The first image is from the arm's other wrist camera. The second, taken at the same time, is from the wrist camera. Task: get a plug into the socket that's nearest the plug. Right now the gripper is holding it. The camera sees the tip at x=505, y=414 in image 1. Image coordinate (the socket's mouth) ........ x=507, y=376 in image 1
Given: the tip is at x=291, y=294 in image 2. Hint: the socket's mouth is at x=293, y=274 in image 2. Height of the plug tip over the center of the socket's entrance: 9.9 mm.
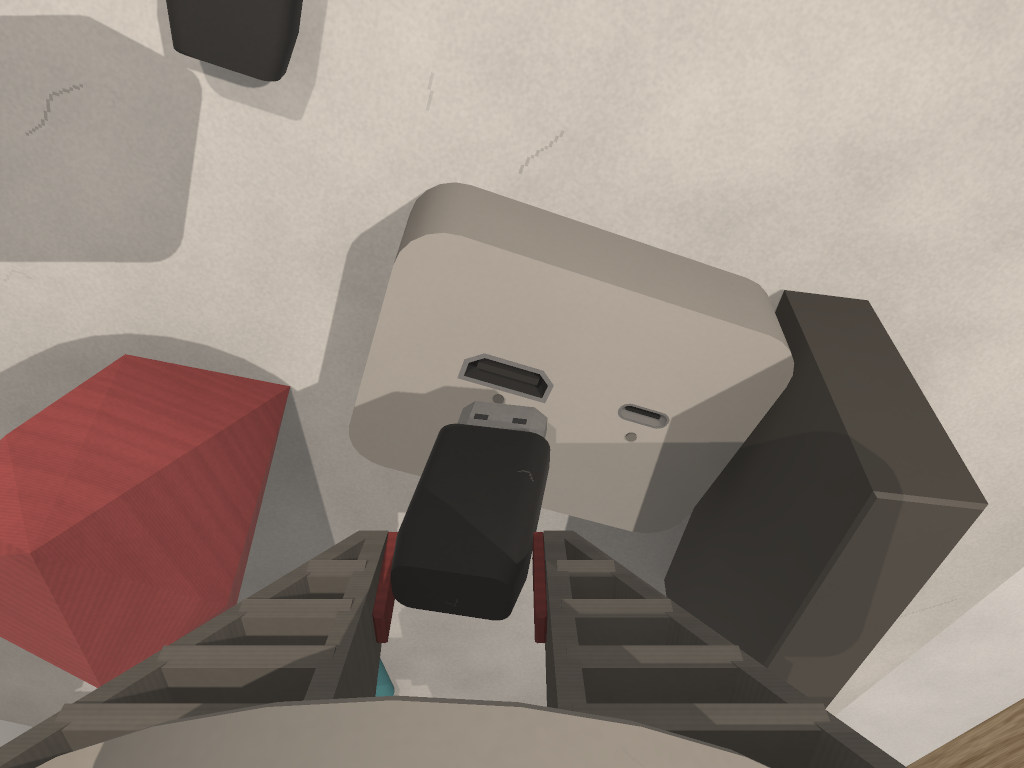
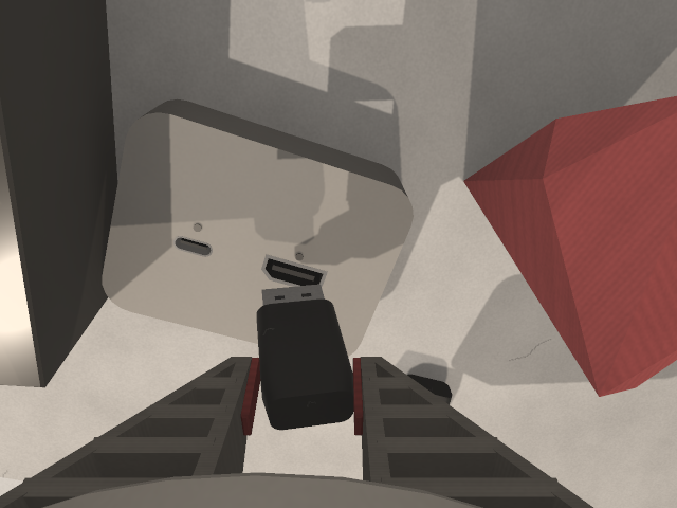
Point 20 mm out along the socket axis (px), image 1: x=501, y=458
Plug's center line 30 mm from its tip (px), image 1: x=463, y=550
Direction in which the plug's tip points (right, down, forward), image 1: [0.17, -0.56, 0.81]
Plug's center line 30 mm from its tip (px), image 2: x=307, y=382
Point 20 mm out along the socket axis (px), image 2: x=290, y=316
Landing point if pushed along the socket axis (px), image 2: x=293, y=274
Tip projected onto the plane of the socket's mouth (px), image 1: x=507, y=376

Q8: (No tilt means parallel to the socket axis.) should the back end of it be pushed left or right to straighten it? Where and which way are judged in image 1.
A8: right

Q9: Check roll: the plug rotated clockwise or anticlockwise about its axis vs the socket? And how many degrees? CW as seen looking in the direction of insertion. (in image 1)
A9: Anticlockwise, 19°

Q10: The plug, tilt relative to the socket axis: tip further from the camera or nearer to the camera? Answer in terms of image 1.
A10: Further

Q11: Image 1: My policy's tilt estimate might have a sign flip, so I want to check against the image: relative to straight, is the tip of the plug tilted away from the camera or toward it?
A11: The tip is tilted away from the camera.

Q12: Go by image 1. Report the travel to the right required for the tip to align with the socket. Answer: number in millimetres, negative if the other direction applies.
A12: 0

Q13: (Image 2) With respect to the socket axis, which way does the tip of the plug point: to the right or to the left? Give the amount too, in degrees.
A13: Left, 8°

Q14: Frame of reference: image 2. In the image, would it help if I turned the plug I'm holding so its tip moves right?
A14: Yes
